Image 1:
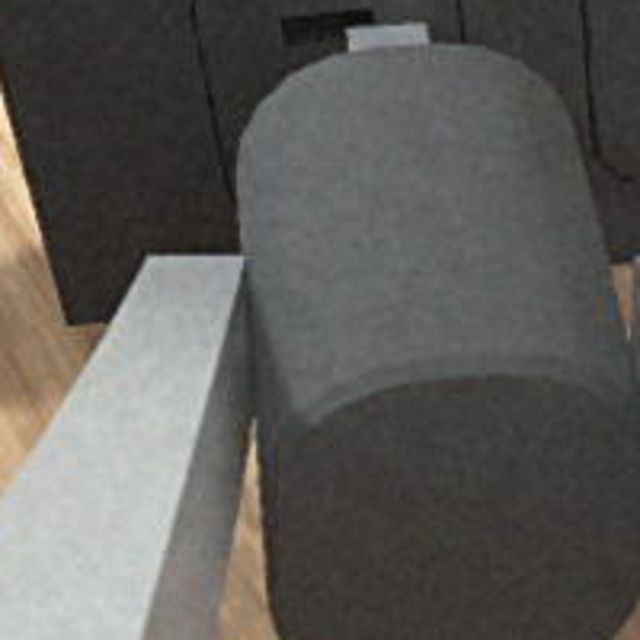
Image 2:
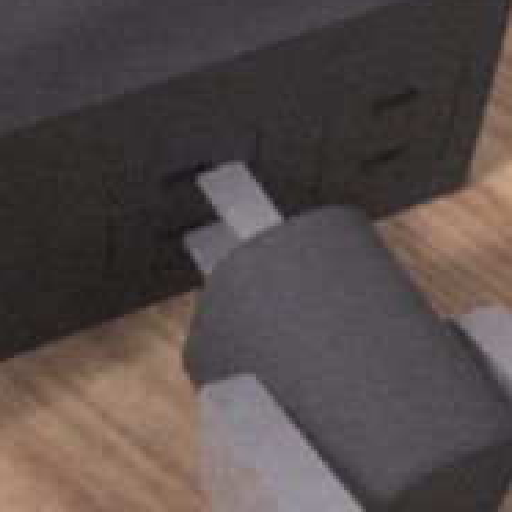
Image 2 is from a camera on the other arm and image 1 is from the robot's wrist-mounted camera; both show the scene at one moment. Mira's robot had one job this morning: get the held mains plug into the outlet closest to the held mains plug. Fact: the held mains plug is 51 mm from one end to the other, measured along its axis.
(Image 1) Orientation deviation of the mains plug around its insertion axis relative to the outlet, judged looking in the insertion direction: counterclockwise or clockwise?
clockwise

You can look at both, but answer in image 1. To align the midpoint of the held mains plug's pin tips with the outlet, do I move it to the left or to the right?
left

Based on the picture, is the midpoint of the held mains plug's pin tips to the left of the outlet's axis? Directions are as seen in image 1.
no

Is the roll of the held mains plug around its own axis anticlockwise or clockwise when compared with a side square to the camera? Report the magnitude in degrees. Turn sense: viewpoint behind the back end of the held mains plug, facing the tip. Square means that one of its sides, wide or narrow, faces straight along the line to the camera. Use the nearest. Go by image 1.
7 deg clockwise
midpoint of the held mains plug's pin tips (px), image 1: [387, 95]
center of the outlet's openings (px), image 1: [338, 91]
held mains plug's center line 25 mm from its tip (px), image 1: [418, 290]
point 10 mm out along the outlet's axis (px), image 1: [340, 163]
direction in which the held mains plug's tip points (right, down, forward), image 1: [-0.09, -0.65, 0.75]
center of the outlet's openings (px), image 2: [183, 204]
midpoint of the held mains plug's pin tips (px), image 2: [210, 200]
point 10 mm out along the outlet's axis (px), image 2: [217, 262]
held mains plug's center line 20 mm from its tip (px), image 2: [289, 317]
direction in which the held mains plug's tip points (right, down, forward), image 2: [-0.46, -0.64, 0.62]
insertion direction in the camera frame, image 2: [-0.40, -0.65, 0.64]
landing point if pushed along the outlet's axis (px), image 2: [209, 198]
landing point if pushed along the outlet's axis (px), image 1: [386, 93]

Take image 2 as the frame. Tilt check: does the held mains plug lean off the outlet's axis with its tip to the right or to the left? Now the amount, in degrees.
3 deg left

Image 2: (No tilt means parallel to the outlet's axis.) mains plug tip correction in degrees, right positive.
3

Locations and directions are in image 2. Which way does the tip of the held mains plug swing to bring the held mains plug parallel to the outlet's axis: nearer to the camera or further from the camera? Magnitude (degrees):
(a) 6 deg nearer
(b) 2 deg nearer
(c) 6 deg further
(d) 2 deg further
d
